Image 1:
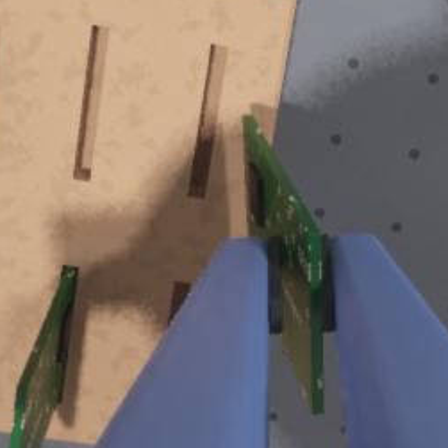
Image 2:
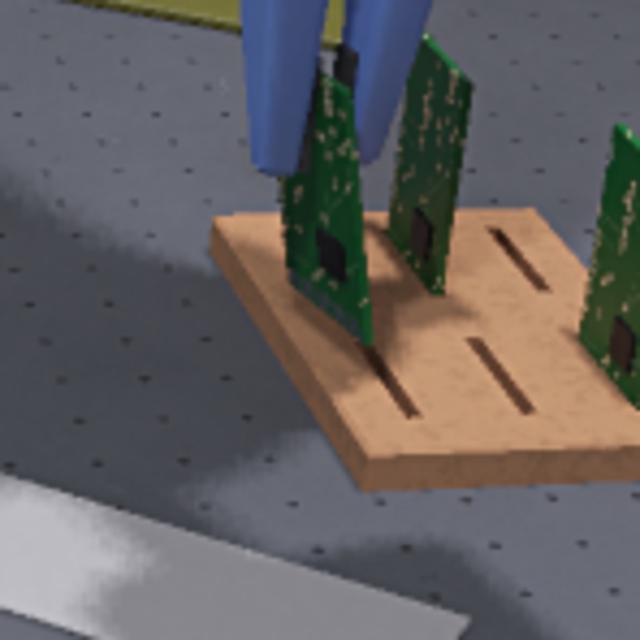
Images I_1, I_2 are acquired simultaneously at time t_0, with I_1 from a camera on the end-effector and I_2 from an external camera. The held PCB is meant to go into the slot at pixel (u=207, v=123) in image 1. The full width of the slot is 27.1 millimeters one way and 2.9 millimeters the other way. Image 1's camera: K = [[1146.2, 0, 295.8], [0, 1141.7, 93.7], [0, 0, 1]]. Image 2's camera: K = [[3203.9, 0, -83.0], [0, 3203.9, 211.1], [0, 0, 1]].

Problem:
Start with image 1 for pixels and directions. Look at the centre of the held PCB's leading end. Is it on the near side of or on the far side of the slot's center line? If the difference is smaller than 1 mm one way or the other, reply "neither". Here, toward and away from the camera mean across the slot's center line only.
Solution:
far side
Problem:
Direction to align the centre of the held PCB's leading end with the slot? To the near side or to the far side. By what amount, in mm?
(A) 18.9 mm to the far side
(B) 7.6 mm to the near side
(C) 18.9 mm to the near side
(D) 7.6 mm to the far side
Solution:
B
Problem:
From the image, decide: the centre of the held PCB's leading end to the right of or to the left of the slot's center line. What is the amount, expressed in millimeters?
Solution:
8.1 mm right
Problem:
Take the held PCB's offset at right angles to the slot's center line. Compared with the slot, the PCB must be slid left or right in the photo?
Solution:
Left
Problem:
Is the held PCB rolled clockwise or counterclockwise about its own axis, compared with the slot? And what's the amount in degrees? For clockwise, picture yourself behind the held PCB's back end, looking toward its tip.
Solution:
11° counterclockwise
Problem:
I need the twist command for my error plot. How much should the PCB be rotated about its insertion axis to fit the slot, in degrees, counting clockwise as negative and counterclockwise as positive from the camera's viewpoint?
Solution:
-11°
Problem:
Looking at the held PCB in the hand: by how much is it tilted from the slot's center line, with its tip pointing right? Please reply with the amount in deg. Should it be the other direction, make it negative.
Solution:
-12
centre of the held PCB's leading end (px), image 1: [249, 189]
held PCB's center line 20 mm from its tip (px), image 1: [275, 242]
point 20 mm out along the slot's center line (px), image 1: [200, 163]
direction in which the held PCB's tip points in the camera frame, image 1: [-0.22, -0.31, 0.93]
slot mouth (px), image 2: [387, 378]
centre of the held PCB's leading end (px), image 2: [330, 313]
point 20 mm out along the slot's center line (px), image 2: [403, 267]
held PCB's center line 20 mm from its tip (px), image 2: [320, 204]
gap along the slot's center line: 8.4 mm
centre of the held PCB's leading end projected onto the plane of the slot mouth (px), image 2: [324, 359]
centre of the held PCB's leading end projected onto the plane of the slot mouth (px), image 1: [250, 171]
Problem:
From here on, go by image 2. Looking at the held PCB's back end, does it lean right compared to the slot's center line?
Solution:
no
